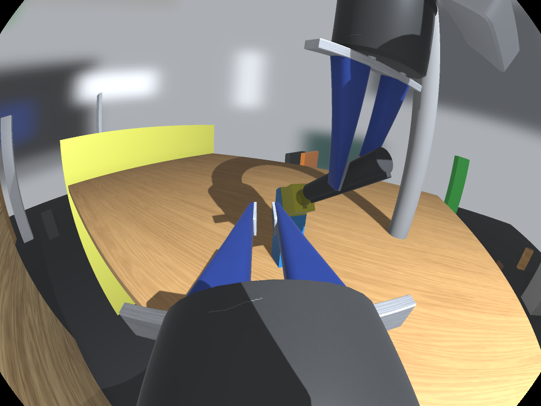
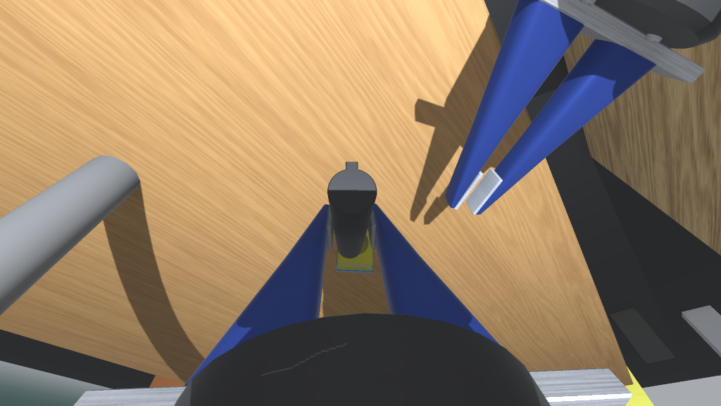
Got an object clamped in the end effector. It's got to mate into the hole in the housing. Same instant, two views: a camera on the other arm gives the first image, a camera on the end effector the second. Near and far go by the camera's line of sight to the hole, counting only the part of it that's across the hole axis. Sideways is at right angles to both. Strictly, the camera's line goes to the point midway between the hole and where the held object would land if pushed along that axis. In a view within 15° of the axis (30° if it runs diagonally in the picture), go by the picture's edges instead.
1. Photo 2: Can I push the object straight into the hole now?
No. Roll the object 3.7° clockwise, as seen from its tail end. Move the object 5 mm to the right and 4 mm toward the top of the picture. Then guide it straight in.
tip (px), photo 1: (310,191)
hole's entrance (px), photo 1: (303,197)
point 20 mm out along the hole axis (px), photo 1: (313,193)
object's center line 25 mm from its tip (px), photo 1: (323,186)
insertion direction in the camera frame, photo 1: [-0.32, 0.16, 0.93]
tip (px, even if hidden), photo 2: (349,245)
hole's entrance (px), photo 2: (356,242)
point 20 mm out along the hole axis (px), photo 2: (357,236)
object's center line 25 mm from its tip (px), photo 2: (350,238)
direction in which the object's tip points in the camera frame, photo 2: [-0.04, 0.34, 0.94]
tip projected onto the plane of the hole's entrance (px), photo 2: (349,247)
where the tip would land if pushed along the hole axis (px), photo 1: (306,193)
